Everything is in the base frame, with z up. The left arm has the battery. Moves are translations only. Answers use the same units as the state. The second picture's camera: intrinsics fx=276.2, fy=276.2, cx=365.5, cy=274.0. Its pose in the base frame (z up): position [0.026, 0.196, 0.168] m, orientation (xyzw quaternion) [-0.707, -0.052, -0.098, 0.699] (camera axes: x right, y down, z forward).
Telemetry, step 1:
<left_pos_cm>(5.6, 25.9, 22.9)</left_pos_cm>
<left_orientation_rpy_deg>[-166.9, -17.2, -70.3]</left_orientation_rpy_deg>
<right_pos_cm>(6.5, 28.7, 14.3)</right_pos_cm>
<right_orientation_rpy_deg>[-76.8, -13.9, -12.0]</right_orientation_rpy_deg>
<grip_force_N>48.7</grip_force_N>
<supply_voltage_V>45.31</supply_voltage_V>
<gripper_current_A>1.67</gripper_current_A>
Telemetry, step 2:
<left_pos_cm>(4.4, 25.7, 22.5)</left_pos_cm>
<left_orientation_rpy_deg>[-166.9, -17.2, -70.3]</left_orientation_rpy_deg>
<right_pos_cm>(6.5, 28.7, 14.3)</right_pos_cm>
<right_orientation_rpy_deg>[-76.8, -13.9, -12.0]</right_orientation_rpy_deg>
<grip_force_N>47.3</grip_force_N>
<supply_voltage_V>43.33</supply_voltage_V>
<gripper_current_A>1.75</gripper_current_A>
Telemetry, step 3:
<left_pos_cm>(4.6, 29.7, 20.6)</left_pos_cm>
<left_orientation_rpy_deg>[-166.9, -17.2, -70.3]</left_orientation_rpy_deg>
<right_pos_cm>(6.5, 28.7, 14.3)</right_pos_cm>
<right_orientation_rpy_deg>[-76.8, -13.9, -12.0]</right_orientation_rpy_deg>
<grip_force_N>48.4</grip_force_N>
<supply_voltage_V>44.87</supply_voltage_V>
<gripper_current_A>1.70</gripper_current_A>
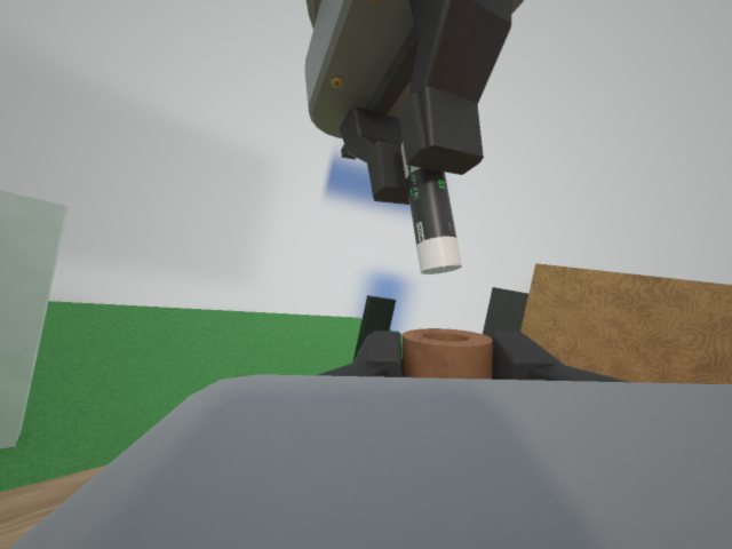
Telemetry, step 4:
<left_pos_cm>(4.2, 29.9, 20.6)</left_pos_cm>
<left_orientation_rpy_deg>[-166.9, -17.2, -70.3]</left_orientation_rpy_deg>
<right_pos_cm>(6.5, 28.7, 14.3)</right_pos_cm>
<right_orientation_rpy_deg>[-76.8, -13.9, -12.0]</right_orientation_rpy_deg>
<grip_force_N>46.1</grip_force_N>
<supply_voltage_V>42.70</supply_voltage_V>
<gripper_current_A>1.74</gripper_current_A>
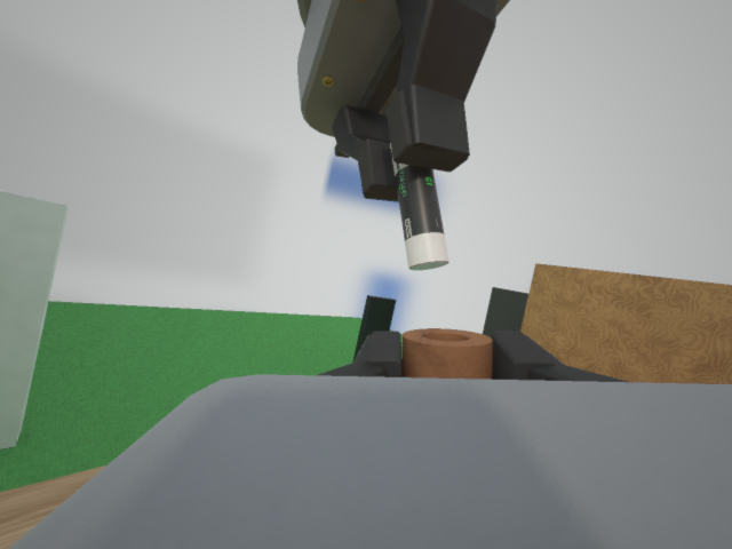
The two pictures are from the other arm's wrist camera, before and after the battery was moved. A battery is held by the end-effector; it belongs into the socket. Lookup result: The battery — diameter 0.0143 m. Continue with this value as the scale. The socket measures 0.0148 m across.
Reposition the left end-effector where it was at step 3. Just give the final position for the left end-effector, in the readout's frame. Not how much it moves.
(4.6, 29.7, 20.6)
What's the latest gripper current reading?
1.74 A
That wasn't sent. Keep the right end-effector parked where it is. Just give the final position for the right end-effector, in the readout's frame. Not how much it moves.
(6.5, 28.7, 14.3)
